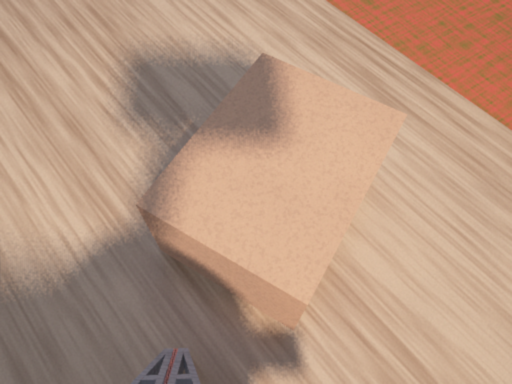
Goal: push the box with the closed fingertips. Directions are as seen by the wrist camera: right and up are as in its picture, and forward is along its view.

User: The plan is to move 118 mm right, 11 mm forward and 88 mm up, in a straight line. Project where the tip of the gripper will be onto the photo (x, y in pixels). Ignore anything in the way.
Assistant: (462, 135)

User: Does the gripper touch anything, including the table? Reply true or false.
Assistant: true

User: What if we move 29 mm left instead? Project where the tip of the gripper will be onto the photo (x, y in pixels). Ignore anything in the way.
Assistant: (103, 355)

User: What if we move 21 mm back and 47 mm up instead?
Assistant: (163, 242)

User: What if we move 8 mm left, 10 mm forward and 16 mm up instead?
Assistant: (161, 308)
